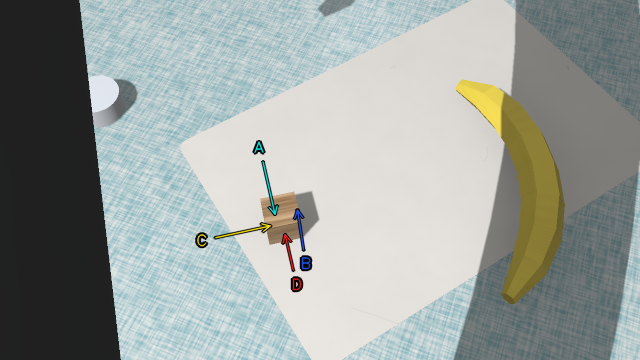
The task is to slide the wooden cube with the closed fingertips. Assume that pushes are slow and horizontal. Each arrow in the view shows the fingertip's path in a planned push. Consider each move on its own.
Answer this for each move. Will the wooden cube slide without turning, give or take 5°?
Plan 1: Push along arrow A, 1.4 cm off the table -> No
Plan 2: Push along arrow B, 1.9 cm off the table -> No
